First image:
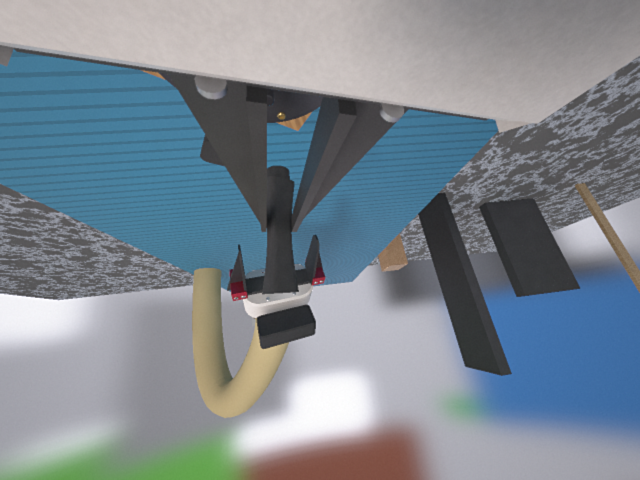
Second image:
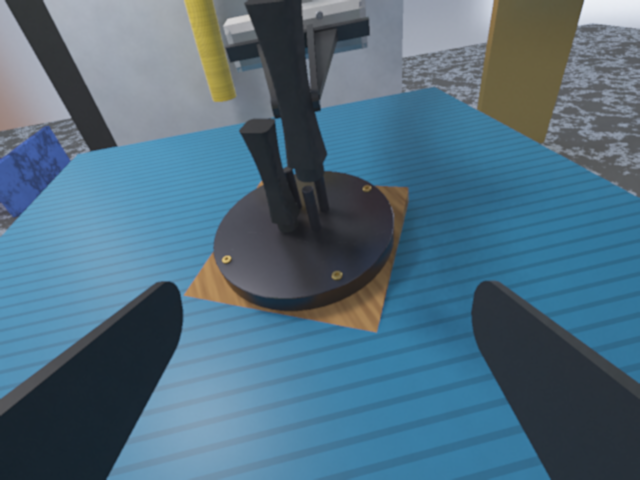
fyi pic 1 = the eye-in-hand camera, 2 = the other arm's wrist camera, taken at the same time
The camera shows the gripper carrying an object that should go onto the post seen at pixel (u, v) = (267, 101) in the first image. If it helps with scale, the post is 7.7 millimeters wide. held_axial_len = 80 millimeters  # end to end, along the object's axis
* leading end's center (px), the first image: (277, 171)
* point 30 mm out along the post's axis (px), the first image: (267, 145)
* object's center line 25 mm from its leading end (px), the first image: (278, 206)
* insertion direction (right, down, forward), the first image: [-0.06, -0.97, 0.25]
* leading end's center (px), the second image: (310, 173)
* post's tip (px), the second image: (307, 188)
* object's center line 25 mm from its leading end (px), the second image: (301, 131)
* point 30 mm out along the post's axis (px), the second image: (297, 147)
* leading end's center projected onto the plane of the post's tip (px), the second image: (319, 214)
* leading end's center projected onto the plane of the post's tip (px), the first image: (277, 135)
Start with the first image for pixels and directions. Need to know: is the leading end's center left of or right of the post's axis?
right
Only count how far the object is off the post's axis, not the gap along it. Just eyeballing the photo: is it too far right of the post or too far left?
It's too far right.
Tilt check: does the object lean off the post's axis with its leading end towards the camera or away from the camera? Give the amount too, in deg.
1° towards
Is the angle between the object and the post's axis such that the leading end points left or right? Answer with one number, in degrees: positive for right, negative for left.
0
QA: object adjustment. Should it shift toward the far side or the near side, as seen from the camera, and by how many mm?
Near side, 27.9 mm
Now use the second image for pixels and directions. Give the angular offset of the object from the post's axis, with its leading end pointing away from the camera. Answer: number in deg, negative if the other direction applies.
+1
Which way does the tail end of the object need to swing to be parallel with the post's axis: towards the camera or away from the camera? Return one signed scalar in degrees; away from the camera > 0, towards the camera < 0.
+1
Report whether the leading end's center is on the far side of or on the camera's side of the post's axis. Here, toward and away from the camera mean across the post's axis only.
camera's side
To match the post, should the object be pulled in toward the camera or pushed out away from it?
Pushed out
